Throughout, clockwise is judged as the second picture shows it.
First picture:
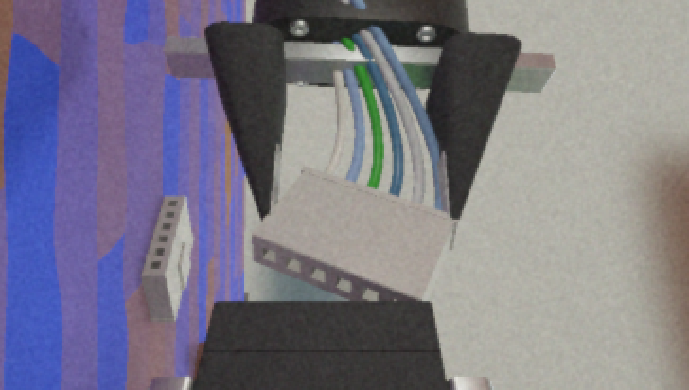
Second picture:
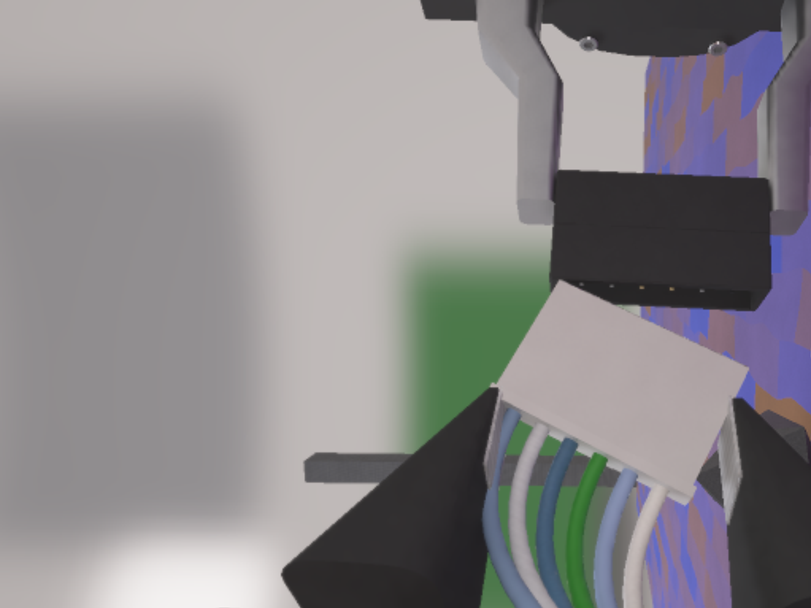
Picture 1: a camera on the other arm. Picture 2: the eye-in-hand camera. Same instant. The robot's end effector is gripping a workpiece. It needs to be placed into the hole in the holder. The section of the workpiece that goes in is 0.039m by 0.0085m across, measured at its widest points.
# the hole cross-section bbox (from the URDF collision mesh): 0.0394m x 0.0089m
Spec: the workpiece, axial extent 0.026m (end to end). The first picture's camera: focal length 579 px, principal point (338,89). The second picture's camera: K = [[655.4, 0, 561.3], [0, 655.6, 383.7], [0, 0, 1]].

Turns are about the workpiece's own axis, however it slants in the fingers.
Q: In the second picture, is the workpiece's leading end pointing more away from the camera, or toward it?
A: away
